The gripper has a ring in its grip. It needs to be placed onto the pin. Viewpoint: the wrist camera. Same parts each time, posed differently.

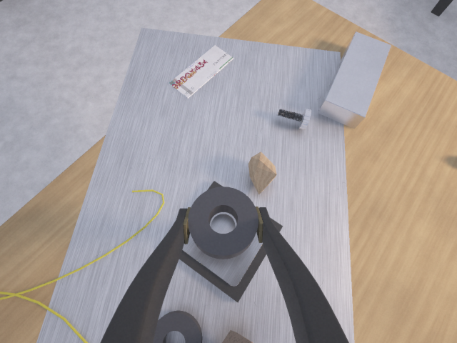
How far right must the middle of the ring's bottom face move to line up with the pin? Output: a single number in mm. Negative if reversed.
+0.2
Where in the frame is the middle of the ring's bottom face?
(223, 225)
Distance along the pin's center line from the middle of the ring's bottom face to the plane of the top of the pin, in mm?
Hard to tell when looking along the axis: probably 0 to 21 mm. A look from the side would help.

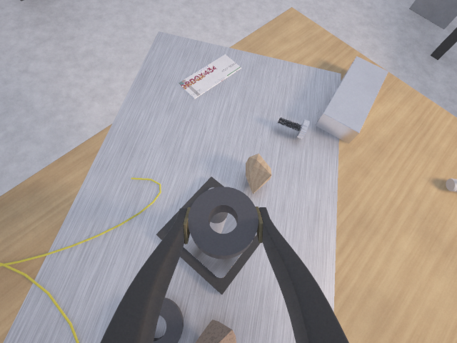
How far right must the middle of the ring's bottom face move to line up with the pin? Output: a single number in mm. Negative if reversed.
-4.3
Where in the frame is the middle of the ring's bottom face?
(223, 225)
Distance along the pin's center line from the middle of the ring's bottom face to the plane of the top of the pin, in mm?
Hard to tell from this far: probably 5 to 27 mm. A closer look would settle it.

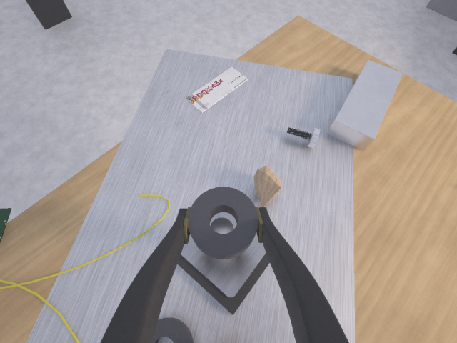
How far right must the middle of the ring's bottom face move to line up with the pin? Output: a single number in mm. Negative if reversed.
-1.3
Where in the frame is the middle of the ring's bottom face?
(223, 225)
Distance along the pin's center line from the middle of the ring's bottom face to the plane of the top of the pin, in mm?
Hard to tell when looking along the axis: probably 3 to 24 mm. A look from the side would help.

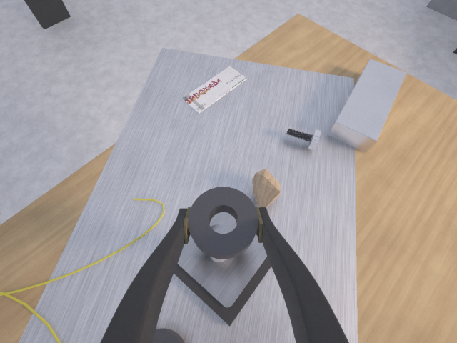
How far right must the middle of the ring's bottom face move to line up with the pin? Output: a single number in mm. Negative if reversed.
-4.3
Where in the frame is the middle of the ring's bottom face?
(223, 225)
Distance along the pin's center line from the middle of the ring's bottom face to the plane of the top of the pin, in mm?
Hard to tell when looking along the axis: probably 0 to 16 mm. A look from the side would help.
